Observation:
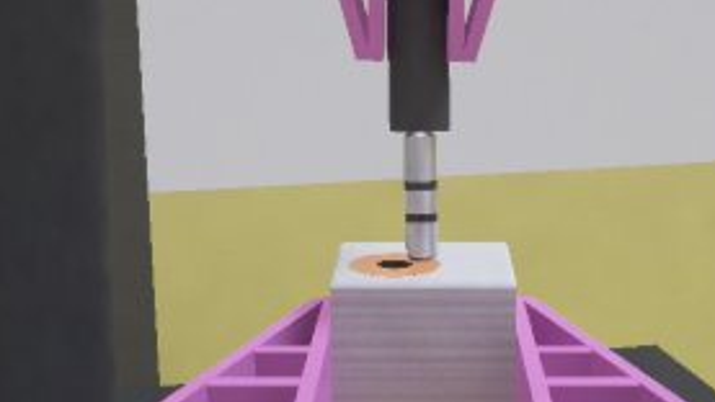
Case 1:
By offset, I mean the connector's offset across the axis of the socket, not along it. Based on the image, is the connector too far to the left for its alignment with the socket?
No
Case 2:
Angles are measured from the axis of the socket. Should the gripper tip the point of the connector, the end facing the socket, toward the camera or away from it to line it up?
Away from it
